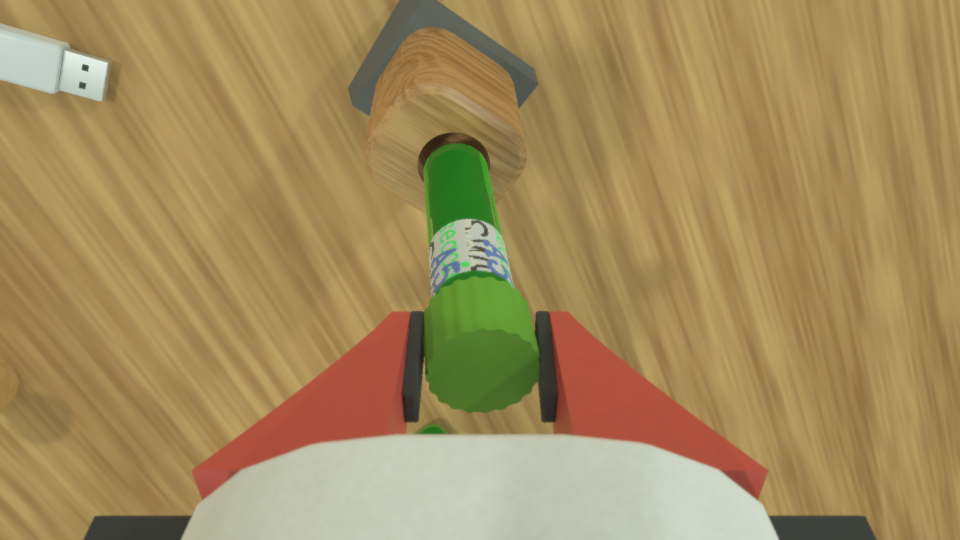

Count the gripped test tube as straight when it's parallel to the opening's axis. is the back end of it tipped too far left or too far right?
right

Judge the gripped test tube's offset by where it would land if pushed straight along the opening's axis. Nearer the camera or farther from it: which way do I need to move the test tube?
Farther from it.

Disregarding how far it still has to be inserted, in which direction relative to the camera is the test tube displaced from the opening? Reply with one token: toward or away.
toward
